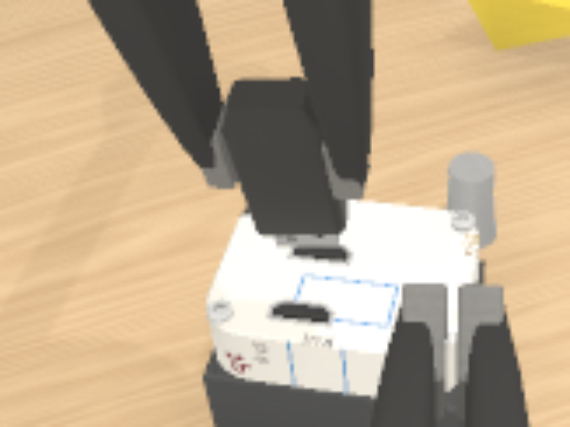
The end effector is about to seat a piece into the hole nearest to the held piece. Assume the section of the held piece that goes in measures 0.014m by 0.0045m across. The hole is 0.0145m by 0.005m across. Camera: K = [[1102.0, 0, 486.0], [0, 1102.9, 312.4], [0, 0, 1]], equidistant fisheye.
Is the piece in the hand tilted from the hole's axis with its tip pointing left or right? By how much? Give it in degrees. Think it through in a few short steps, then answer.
Tip at (308, 238)
50 mm back along its center line: (268, 96)
If it were straight, that would be at (290, 51)
The difference has a component of 26.9 px left
At about 5.27 px/mm, that's 26.9 / 5.27 = 5.1 mm
Its back end leans asin(5.1 / 50) = 6° that way, so its tip points right
Final answer: 6° right
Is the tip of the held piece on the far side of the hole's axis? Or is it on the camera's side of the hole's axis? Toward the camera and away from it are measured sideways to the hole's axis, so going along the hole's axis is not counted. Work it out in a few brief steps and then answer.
Tip at (308, 238), hole at (301, 312)
Gap along the axis ≈ 30.4 mm
Pushed straight in, it lands at (318, 329)
Its miss has a component of 19.2 px towards the camera
Scale that way ≈ 3.02 px/mm
Offset = 19.2 / 3.02 = 6.4 mm
Final answer: camera's side
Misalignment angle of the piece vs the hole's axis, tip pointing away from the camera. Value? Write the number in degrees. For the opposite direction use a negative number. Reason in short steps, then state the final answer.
If it were straight, the piece would be seen about 47° from end-on
It's seen about 34° from end-on
Its back end leans 47 - 34 = 13° towards the camera, so its tip points away from the camera
Final answer: 13
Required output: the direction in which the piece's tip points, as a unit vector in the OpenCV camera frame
[0.02, 0.47, 0.88]
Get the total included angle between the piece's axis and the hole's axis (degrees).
15
